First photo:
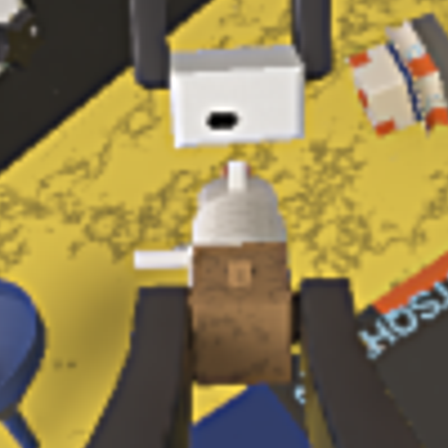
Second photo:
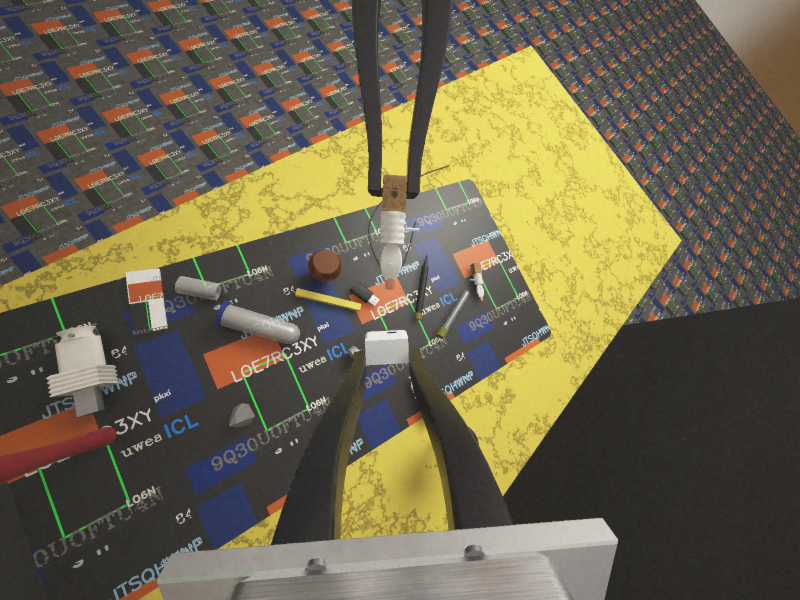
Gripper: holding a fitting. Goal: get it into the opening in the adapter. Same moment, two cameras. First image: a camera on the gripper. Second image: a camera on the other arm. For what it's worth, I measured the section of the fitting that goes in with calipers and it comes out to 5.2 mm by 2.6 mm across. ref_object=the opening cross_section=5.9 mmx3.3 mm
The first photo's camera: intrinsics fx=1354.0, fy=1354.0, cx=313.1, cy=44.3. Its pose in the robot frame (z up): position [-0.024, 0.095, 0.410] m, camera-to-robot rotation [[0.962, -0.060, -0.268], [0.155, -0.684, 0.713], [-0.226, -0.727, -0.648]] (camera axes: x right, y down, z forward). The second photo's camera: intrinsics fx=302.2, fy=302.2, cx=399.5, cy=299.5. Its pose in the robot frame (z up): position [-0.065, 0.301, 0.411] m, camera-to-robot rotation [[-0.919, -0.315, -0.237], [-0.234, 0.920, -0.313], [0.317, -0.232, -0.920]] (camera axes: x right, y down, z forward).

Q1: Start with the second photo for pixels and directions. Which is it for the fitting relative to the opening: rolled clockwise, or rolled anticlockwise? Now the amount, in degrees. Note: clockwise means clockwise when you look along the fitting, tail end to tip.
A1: Can't tell exactly from this view: somewhere between 7 degrees clockwise and 33 degrees anticlockwise. I'd look again from closer, or from another side.

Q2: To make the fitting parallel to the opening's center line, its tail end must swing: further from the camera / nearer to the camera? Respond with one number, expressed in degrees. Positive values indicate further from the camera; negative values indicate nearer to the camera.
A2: 0

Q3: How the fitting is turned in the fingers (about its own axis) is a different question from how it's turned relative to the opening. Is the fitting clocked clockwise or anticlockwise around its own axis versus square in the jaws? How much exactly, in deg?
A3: Can't tell exactly from this view: probably between 16 degrees clockwise and 24 degrees anticlockwise. A closer look or another angle would help.

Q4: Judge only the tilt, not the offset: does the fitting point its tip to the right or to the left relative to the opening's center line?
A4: left

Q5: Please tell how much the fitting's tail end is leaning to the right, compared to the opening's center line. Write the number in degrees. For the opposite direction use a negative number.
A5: 5

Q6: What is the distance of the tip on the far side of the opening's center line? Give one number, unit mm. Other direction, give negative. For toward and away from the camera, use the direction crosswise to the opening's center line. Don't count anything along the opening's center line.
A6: 0
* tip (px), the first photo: [237, 170]
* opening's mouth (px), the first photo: [222, 120]
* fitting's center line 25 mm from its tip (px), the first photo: [238, 229]
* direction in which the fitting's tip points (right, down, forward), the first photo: [-0.07, -0.27, 0.96]
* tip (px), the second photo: [389, 289]
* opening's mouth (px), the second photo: [391, 332]
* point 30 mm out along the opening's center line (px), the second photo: [389, 282]
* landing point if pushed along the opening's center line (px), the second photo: [391, 332]
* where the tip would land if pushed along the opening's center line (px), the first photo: [223, 120]

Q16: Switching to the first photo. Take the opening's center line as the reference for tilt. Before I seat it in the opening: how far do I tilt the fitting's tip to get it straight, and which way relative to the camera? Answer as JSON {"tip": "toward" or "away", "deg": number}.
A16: {"tip": "toward", "deg": 2}

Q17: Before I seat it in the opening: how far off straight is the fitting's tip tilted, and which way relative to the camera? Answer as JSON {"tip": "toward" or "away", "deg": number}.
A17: {"tip": "away", "deg": 2}
